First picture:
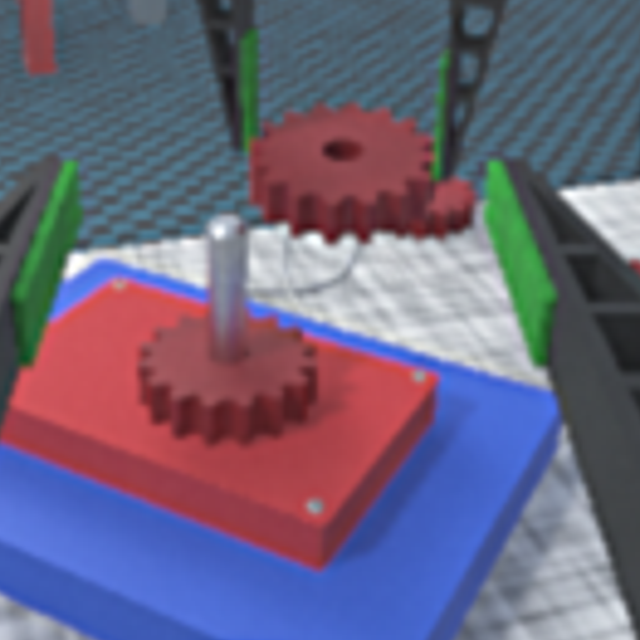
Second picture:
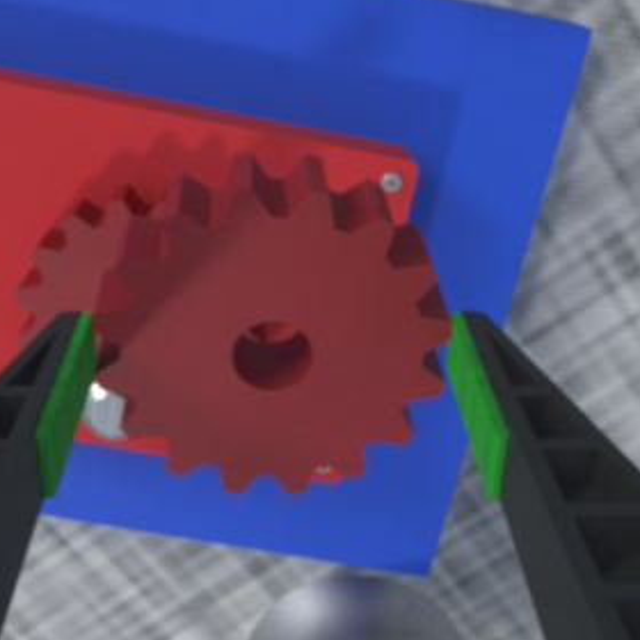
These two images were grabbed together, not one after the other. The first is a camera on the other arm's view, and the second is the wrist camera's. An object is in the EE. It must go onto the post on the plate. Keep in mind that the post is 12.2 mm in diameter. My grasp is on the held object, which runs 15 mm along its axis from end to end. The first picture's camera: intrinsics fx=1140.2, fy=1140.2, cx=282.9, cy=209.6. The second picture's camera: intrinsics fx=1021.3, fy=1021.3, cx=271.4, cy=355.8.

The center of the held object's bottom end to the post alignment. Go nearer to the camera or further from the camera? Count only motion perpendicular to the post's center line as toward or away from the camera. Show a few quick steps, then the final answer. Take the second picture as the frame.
The second picture: leading end at (270, 310), post at (112, 415)
The first picture: leading end at (341, 191), post at (227, 221)
Let g be the gap along the axis, d the offset away from the second picture's camera, and s the offset to the right in the second picture
s ≈ 23.5 mm
In the second picture it looks -24.6 mm out along the axis: 0.46 g + 0.88 d - 0.12 s = -24.6
In the first picture it looks 9.0 mm out along the axis: 0.9 g - 0.37 d - 0.24 s = 9.0
Solving: g = 5.0 mm, d = -27.4 mm
Answer: Further
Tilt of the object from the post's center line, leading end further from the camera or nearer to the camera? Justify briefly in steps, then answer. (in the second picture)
If it were straight, the object would be seen about 20° from end-on
It's seen about 30° from end-on
Its back end leans 30 - 20 = 10° further from the camera, so its leading end points nearer to the camera
Answer: Nearer
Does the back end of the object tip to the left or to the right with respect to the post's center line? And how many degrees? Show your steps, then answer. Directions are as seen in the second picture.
Leading end at (270, 310)
10 mm back along its center line: (271, 341)
If it were straight, that would be at (269, 332)
The difference has a component of 3.7 px to the right
At about 6.27 px/mm, that's 3.7 / 6.27 = 0.6 mm
Its back end leans asin(0.6 / 10) = 3° that way, so its leading end points to the left
Answer: Right, 3 degrees
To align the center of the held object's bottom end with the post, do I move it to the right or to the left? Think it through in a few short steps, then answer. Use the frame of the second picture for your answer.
Leading end at (270, 310), post at (112, 415)
Gap along the axis ≈ 4.8 mm
Pushed straight on, it lands at (270, 300)
Its miss has a component of 133.7 px to the right
Scale that way ≈ 5.69 px/mm
Offset = 133.7 / 5.69 = 23.5 mm
Answer: Left
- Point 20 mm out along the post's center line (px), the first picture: (227, 158)
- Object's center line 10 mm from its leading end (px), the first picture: (342, 163)
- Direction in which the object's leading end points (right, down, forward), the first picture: [0.01, 0.82, 0.57]
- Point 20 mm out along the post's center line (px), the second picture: (94, 470)
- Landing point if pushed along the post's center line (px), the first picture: (341, 205)
